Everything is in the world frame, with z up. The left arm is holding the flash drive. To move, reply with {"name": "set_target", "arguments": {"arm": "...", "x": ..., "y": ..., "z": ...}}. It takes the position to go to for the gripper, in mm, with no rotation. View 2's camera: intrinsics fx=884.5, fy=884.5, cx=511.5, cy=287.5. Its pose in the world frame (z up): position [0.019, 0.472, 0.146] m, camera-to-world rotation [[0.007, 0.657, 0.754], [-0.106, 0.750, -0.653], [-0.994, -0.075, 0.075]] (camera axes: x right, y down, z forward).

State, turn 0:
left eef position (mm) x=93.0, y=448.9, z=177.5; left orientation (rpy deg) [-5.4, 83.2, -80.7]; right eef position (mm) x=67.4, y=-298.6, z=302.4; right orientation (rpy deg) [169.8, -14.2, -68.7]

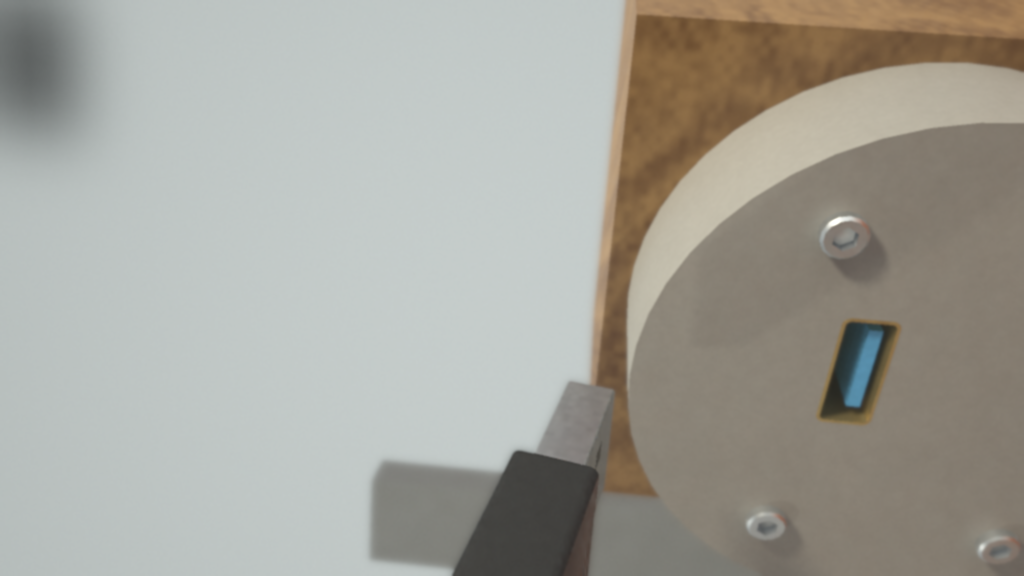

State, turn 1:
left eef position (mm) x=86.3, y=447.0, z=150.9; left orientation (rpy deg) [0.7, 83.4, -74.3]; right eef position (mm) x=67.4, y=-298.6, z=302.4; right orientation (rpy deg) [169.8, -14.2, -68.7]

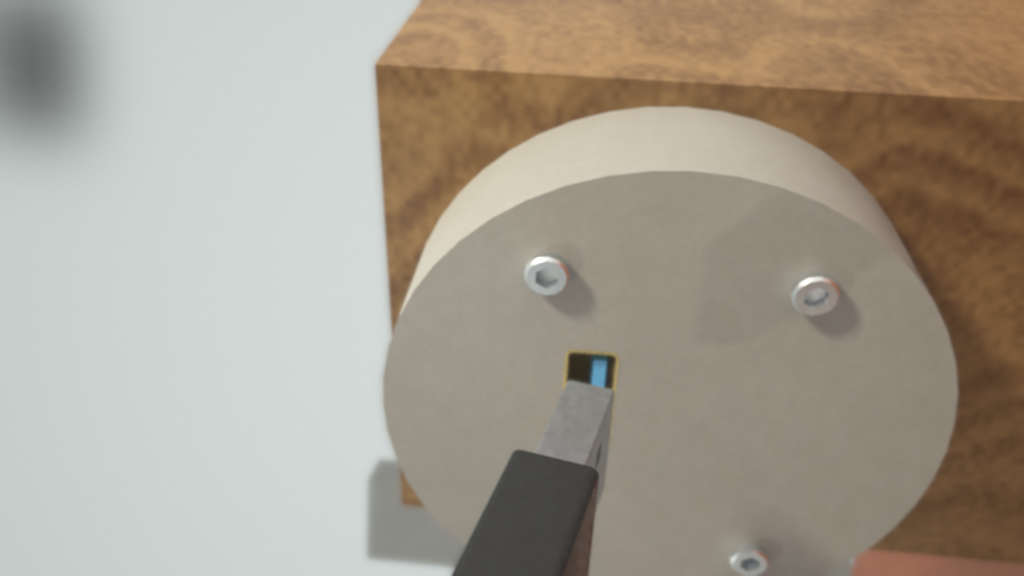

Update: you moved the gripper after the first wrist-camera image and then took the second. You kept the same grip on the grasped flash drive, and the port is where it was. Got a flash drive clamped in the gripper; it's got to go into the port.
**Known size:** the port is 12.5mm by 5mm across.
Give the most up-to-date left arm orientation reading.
[0.7, 83.4, -74.3]
